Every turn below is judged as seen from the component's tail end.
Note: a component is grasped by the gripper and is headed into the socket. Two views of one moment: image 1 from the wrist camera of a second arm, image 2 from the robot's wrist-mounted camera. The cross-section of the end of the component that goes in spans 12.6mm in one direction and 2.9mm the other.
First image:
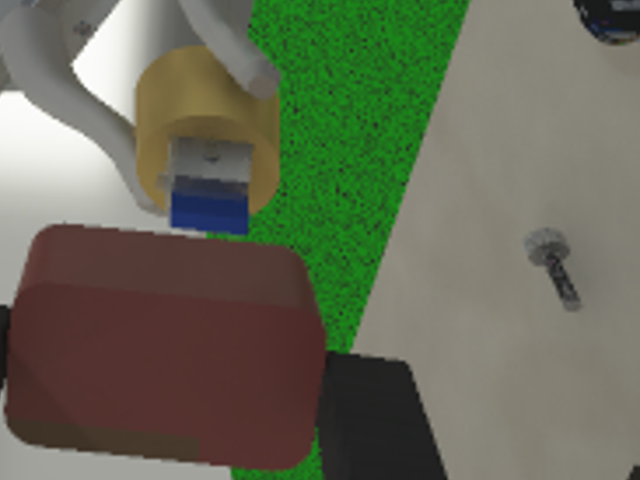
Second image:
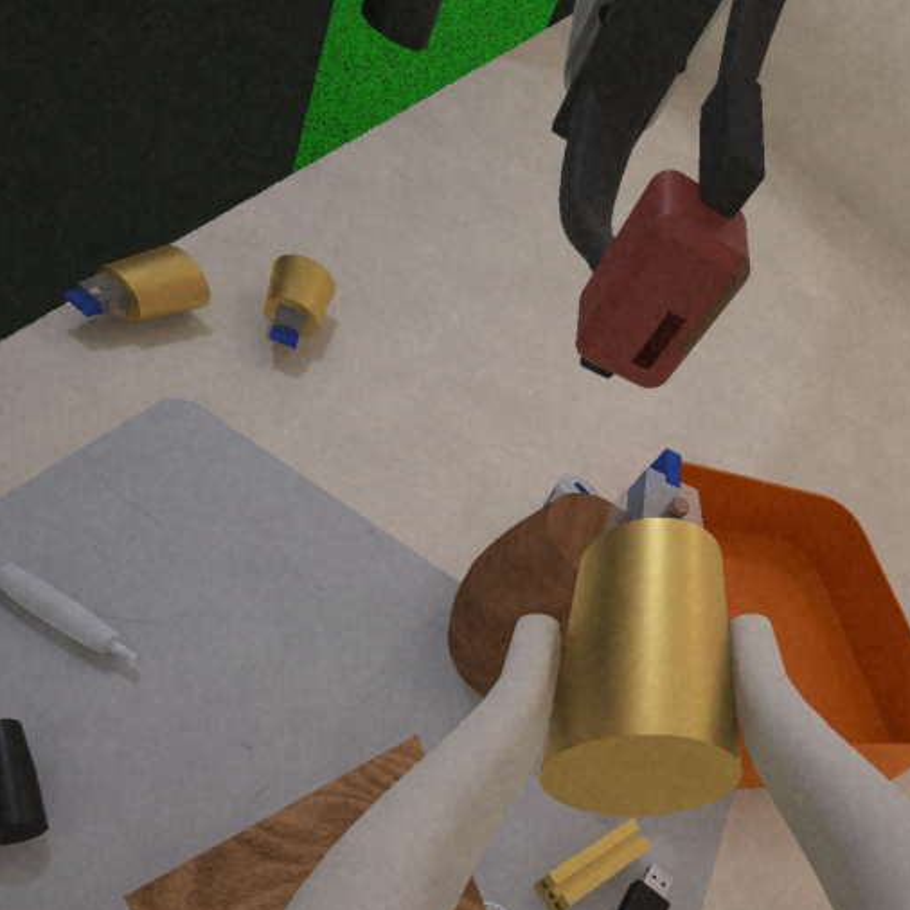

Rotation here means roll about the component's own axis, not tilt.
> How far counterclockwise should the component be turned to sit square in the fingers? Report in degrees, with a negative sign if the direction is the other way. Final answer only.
32
